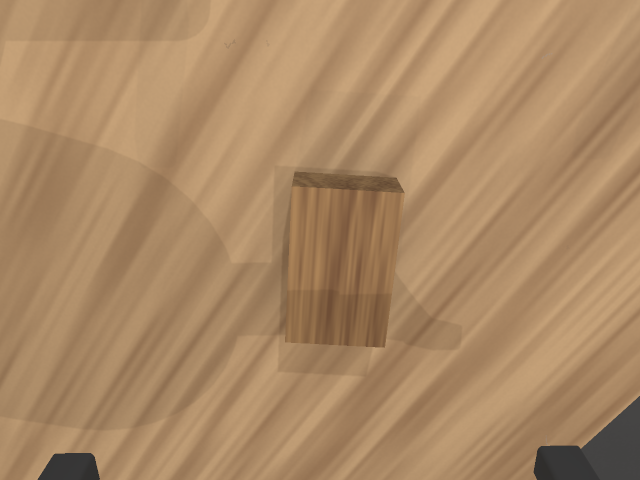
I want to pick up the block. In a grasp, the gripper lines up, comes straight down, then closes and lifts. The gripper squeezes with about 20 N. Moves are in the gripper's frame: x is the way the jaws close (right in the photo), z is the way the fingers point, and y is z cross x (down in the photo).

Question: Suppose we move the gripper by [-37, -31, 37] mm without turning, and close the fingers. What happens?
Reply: A finger hits the block on the way in.
